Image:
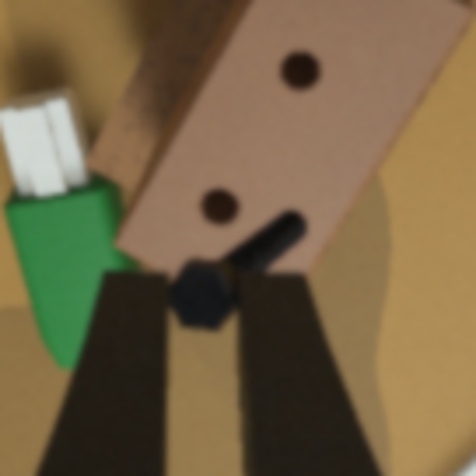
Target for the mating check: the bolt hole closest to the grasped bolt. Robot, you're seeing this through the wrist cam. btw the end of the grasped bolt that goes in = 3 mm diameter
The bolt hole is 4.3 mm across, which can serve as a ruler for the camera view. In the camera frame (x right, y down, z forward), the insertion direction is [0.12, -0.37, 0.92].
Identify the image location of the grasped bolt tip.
(292, 225)
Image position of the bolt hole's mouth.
(300, 70)
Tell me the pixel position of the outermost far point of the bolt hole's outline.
(297, 90)
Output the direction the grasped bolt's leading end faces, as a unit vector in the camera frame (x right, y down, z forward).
[0.33, -0.21, 0.92]
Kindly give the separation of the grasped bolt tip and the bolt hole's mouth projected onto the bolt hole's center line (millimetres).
36.7 mm
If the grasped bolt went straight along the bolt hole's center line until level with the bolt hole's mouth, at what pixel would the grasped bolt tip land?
(309, 100)
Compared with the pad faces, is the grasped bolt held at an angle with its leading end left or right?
right
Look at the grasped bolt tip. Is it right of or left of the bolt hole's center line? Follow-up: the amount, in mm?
right, 1.4 mm
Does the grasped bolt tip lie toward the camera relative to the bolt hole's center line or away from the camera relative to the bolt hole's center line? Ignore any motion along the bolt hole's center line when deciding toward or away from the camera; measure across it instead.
away
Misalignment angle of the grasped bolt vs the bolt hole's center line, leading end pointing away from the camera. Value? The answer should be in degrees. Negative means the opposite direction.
+7.1
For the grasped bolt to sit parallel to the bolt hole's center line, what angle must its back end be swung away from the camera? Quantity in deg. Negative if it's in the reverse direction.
+7.1
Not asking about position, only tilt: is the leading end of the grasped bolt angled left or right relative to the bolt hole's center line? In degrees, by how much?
right, 13.3°
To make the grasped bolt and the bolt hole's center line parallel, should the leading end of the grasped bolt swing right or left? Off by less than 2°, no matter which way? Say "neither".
left
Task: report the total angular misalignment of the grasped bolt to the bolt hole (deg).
15.0°
